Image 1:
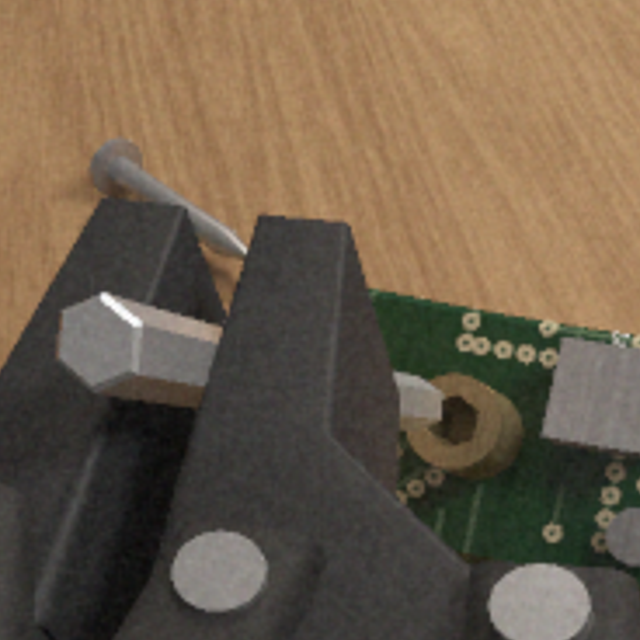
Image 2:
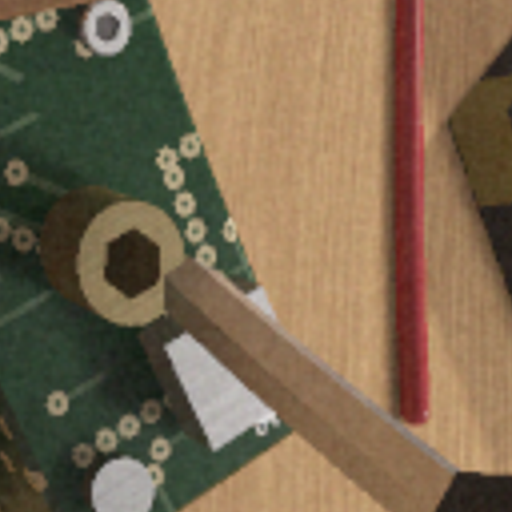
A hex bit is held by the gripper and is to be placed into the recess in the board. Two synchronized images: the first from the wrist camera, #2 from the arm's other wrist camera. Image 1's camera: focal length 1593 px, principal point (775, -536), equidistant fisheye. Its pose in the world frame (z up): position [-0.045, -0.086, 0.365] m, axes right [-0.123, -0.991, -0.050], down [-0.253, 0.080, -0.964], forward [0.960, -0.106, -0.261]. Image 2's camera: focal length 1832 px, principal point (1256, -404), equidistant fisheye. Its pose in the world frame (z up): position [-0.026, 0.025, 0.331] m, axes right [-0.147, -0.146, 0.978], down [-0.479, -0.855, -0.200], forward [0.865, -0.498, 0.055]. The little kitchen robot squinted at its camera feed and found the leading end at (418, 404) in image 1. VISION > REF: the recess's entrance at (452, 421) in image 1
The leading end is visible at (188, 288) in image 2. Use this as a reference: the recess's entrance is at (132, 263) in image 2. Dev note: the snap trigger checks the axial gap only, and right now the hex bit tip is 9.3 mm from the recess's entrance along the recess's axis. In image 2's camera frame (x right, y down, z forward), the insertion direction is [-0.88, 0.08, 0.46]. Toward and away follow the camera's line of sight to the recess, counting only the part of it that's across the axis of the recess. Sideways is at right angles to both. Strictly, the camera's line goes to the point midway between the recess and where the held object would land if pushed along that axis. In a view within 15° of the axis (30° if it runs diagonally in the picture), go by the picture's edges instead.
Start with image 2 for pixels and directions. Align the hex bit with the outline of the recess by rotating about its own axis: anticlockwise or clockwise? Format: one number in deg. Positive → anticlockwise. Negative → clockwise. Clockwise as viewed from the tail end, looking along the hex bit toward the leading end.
-8
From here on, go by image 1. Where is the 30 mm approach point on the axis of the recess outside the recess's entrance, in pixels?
(329, 353)
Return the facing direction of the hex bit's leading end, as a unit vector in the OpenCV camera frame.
[0.01, 0.58, 0.82]
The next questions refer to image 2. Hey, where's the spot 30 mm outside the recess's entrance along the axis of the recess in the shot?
(343, 347)
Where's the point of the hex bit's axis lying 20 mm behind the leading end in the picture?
(322, 407)
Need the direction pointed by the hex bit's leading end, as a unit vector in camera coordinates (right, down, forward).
[-0.84, -0.11, 0.53]
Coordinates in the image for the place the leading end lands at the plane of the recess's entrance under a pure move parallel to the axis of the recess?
(131, 264)
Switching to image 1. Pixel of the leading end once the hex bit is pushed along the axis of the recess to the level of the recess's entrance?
(452, 422)
